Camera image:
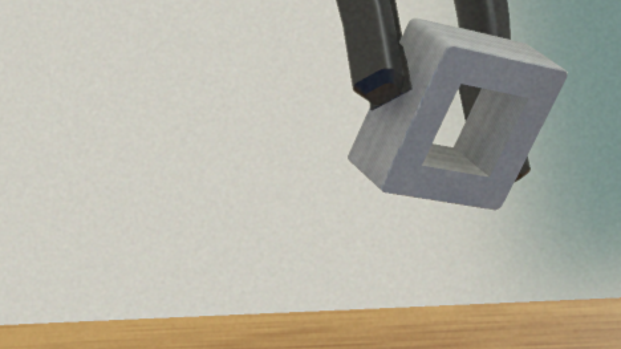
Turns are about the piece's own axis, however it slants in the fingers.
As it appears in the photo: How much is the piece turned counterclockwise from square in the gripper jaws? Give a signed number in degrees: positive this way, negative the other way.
18.2

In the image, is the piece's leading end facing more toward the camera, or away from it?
toward

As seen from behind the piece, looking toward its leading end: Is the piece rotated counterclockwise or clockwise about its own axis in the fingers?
clockwise

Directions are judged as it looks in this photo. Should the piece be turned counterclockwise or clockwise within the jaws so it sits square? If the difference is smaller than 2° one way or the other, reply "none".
clockwise
